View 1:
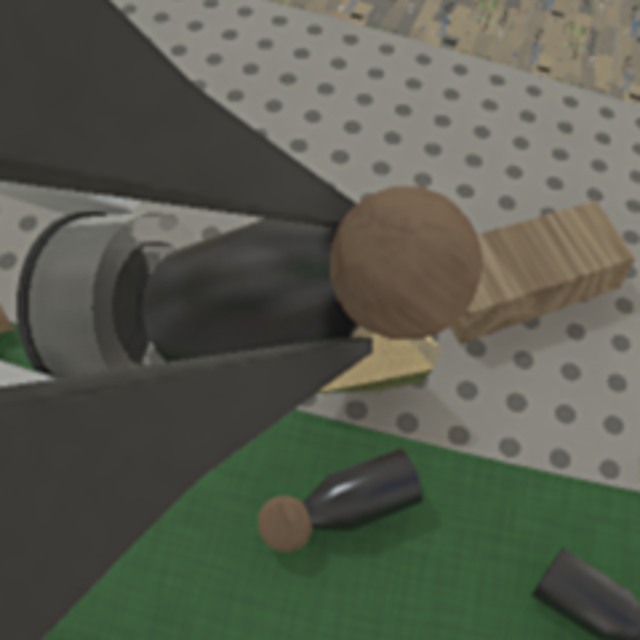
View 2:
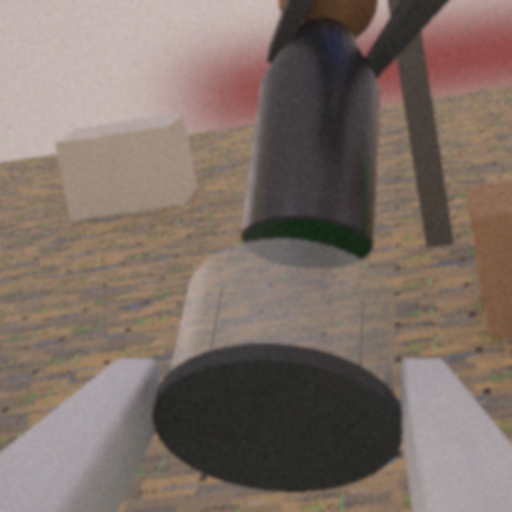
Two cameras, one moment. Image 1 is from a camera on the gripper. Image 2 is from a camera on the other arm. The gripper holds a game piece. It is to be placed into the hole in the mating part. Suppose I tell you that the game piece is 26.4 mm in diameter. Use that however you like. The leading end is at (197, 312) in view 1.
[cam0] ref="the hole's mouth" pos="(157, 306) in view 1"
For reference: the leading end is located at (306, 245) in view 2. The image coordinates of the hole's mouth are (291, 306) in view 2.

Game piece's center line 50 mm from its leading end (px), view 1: (357, 274)
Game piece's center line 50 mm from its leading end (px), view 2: (324, 37)
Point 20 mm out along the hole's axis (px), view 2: (300, 223)
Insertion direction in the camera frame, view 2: [-0.05, 0.62, -0.79]
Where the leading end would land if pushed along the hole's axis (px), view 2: (301, 303)
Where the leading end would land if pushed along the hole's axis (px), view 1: (151, 311)
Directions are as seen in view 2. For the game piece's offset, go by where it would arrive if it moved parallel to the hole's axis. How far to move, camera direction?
1.2 mm away from the camera.
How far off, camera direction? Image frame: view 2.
1.2 mm too close to the camera.
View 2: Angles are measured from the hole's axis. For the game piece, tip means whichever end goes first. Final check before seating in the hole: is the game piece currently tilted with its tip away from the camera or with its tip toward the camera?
It is tilted with its tip 17° away from the camera.
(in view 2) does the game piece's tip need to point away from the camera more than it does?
no
